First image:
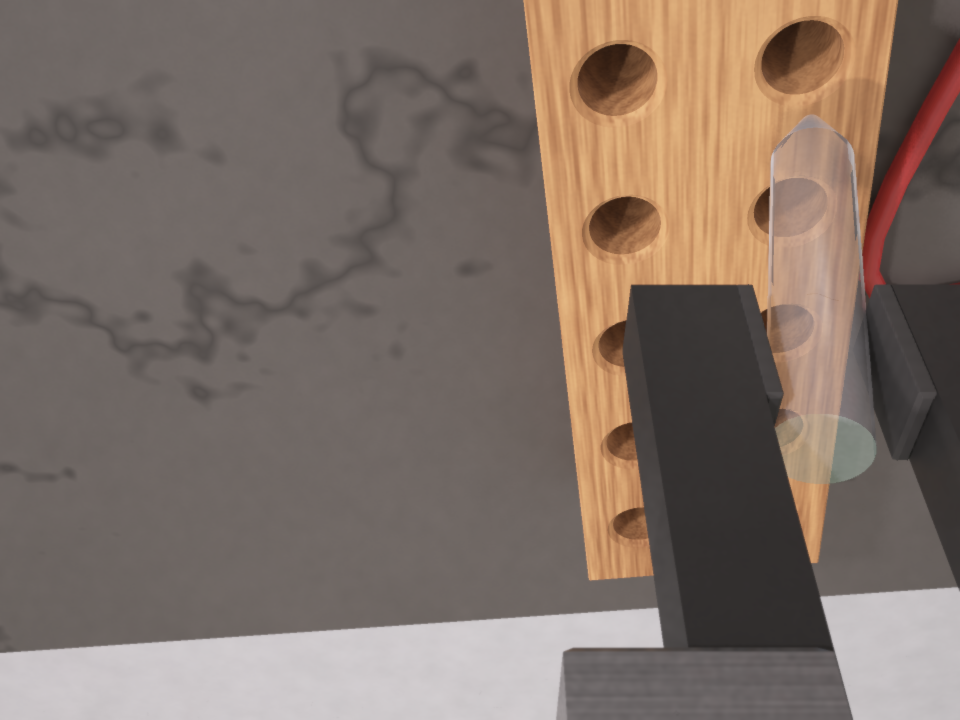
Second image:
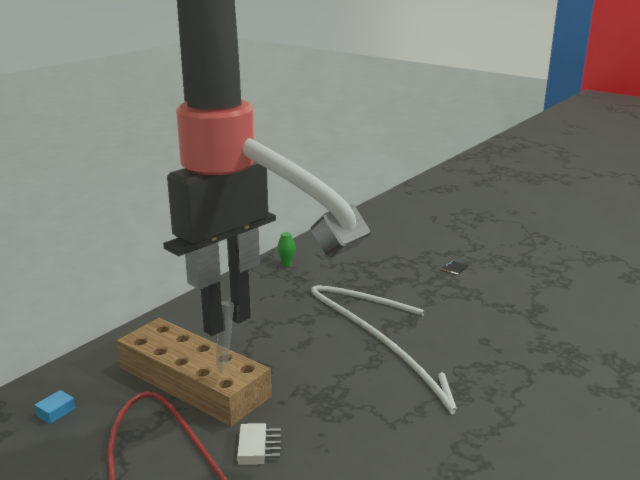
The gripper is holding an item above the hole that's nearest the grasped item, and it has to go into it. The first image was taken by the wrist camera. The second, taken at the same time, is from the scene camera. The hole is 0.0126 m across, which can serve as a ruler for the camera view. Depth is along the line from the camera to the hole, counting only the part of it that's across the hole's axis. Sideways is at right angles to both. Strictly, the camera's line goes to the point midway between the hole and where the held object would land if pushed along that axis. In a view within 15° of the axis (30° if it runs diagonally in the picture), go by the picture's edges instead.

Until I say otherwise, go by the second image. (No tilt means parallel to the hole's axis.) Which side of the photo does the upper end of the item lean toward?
The right.
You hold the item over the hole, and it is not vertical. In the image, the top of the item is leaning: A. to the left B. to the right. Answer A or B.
B
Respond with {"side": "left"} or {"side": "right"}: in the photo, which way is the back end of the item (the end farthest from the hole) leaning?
{"side": "right"}
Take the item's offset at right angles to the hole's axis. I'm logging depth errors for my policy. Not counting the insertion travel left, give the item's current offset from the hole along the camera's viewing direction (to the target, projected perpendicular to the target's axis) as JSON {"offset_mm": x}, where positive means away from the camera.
{"offset_mm": 4.2}
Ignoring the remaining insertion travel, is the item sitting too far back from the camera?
Yes.
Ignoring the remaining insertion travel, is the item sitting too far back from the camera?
Yes.
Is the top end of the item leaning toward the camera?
No
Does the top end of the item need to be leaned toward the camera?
Yes
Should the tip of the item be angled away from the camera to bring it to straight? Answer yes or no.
yes
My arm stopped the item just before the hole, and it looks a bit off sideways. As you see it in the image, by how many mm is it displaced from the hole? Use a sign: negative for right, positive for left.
+3.4 mm
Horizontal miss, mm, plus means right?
-3.4 mm
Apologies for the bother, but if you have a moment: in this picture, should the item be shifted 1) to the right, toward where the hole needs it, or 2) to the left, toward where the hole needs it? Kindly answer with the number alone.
1
